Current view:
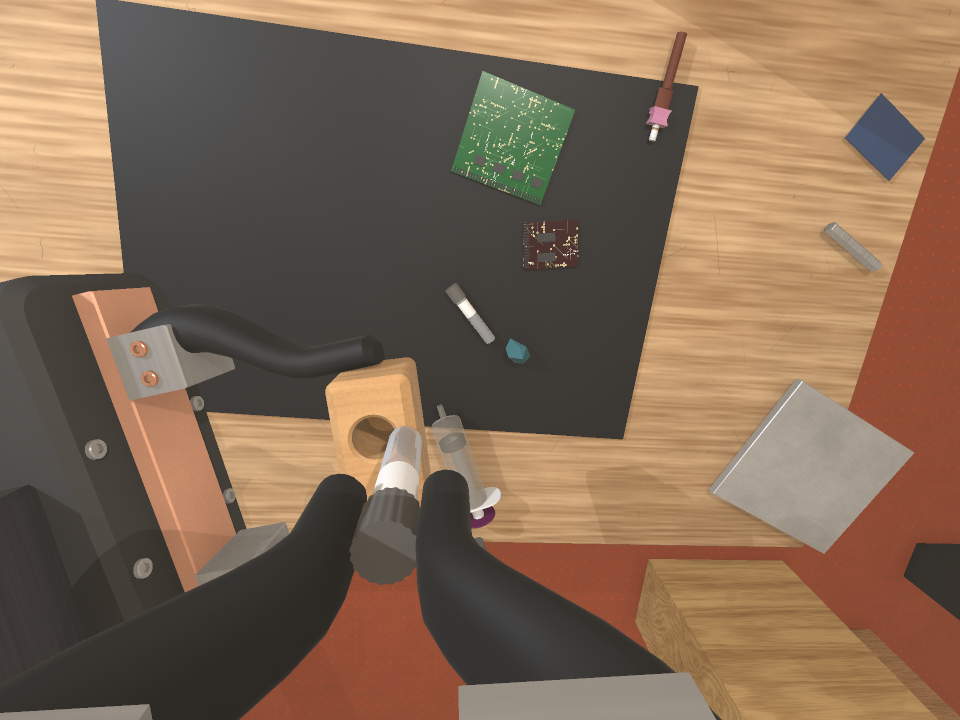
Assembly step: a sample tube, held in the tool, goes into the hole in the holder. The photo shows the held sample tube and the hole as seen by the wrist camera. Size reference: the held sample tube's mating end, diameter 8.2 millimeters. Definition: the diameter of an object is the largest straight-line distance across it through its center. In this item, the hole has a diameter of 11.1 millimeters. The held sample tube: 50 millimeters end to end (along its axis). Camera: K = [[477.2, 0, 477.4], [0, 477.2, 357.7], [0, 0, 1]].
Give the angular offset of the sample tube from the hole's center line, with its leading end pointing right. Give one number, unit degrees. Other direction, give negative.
-1
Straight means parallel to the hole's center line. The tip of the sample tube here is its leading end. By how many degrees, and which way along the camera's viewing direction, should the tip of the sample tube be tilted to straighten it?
2° toward the camera
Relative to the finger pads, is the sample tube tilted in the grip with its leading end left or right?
Left
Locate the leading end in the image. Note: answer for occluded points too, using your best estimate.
[405, 440]
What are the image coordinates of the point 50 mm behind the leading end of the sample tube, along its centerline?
[385, 551]
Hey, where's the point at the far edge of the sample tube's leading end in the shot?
[401, 454]
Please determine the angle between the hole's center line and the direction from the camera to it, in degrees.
22°
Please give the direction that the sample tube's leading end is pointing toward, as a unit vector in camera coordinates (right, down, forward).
[-0.09, -0.15, 0.98]
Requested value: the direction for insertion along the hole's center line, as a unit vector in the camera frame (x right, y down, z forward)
[-0.06, -0.18, 0.98]
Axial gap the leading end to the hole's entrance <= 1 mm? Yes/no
Yes
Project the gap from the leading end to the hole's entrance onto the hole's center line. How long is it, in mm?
0 mm
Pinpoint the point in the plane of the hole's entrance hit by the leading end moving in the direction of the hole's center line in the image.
[405, 440]
